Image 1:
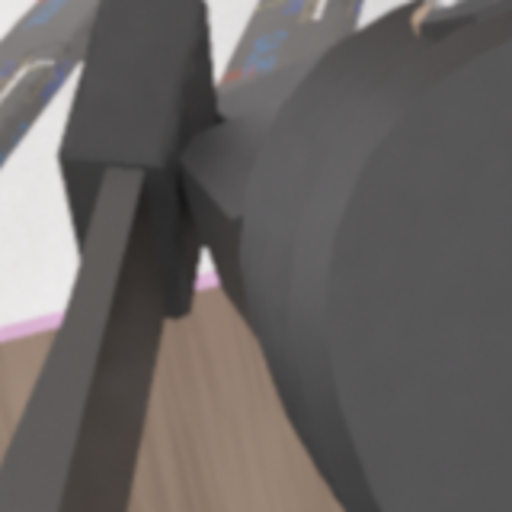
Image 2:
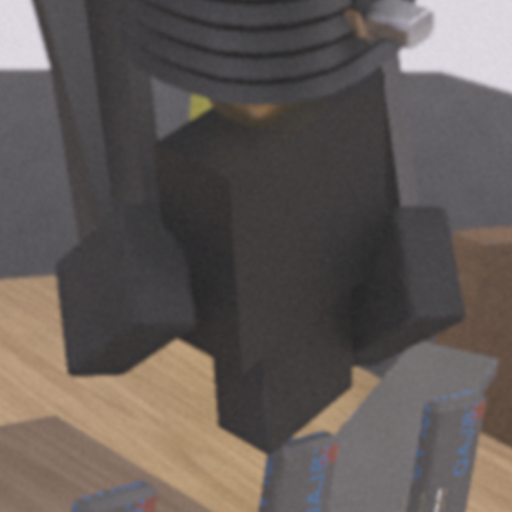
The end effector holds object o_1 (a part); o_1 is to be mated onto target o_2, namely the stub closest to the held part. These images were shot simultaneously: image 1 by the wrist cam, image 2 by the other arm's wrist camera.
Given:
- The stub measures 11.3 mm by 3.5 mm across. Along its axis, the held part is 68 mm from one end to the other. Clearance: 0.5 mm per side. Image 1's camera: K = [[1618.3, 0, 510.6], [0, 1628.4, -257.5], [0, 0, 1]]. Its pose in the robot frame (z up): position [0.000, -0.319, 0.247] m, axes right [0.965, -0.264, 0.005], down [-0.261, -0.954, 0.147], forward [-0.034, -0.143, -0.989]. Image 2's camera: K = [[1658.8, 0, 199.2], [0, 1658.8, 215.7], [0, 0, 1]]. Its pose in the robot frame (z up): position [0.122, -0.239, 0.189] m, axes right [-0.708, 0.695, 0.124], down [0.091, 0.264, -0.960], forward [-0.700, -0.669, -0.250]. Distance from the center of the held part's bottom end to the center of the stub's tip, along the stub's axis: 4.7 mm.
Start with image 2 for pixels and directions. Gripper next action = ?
Tilt the part's back end 8° right and 22° away from the camera, pivoting on its leading end. Turn it 4° clockwise, as seen from its back end. Shift the part 3 mm right and 2 mm away from the camera. Then push it straight on.

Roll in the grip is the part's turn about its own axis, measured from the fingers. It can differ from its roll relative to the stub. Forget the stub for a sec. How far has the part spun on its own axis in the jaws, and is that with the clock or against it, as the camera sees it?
26 degrees against the clock
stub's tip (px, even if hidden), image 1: (276, 91)
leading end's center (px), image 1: (311, 110)
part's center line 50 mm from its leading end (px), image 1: (505, 228)
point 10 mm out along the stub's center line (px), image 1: (259, 136)
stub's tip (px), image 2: (304, 439)
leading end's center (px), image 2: (285, 407)
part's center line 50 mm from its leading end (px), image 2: (269, 60)
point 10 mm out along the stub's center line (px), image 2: (315, 365)
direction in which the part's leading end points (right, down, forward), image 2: [0.06, 0.82, 0.58]
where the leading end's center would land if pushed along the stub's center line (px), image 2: (280, 441)
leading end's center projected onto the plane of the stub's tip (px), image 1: (317, 90)

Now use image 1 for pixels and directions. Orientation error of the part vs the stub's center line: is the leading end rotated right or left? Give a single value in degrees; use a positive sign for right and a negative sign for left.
-14

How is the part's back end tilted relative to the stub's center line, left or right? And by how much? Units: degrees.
right, 14°

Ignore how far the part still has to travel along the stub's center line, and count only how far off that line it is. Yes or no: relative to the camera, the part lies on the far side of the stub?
No
